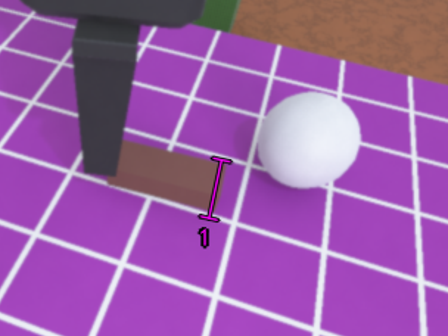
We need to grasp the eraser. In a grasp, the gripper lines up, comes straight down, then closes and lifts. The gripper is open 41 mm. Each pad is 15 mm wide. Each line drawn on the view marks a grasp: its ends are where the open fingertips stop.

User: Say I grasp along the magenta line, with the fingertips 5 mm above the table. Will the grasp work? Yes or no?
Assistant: Yes
